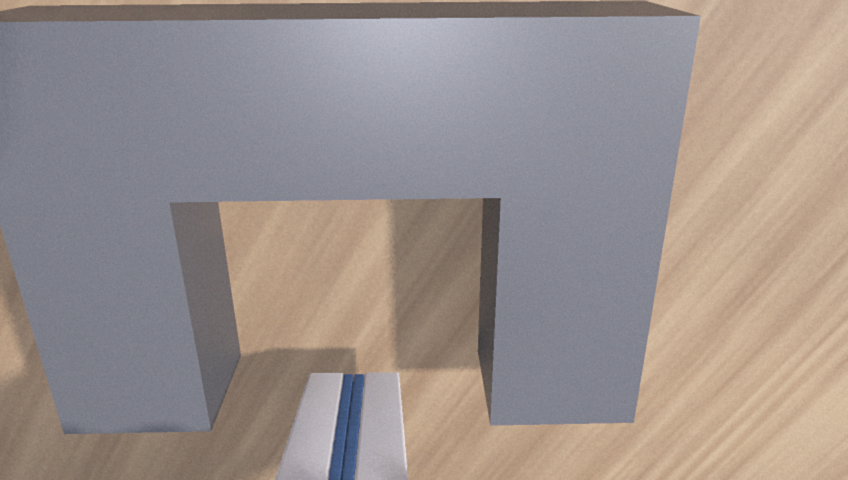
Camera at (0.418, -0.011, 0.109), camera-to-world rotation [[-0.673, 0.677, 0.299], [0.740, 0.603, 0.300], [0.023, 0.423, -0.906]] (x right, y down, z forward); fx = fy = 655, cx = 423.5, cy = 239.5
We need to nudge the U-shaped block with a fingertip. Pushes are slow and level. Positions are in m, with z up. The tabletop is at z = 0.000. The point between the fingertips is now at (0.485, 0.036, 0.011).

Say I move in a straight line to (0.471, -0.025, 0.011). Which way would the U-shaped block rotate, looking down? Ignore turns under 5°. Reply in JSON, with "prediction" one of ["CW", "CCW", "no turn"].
{"prediction": "CW"}
